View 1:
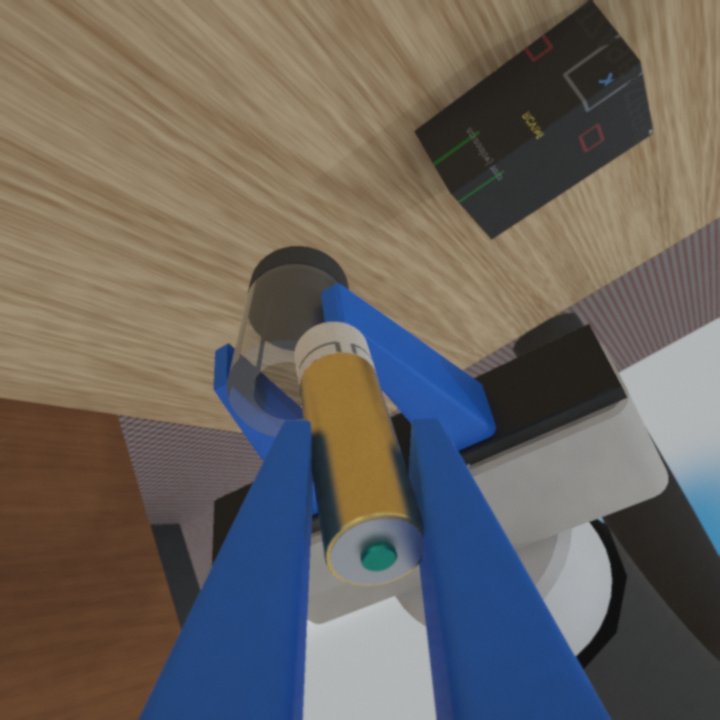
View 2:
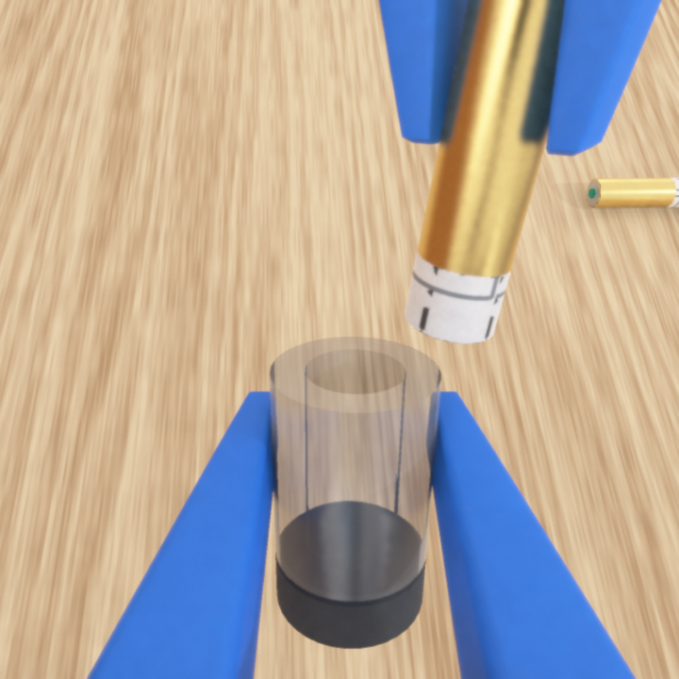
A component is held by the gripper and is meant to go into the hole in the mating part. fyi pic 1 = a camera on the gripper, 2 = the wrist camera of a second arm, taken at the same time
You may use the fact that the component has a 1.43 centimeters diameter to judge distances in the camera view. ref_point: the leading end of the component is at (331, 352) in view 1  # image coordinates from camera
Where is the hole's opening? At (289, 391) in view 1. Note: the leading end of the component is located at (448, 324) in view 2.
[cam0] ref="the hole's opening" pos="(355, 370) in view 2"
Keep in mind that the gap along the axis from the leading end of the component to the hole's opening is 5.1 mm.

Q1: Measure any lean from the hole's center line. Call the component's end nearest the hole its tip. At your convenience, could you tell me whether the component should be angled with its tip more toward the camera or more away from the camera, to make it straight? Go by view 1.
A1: Toward

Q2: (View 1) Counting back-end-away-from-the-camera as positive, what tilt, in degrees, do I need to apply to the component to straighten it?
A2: 2 degrees

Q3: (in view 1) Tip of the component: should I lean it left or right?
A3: Right.

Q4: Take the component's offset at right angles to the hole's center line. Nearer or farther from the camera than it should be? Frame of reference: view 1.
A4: nearer

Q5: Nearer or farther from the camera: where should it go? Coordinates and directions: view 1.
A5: farther

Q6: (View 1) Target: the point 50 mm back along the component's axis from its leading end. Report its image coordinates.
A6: (377, 552)

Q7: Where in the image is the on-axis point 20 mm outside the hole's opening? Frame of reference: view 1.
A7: (282, 456)

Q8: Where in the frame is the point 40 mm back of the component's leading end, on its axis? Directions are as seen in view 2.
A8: (513, 51)

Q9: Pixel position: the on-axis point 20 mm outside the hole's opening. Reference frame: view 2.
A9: (358, 242)

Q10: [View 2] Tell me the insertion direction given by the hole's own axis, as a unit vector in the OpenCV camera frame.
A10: [-0.01, 0.92, 0.40]

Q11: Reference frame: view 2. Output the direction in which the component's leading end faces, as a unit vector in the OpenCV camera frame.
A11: [-0.14, 0.88, 0.45]

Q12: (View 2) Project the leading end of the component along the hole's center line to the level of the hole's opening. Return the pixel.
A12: (445, 353)

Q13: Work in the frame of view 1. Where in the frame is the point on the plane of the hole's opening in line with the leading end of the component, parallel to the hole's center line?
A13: (331, 338)
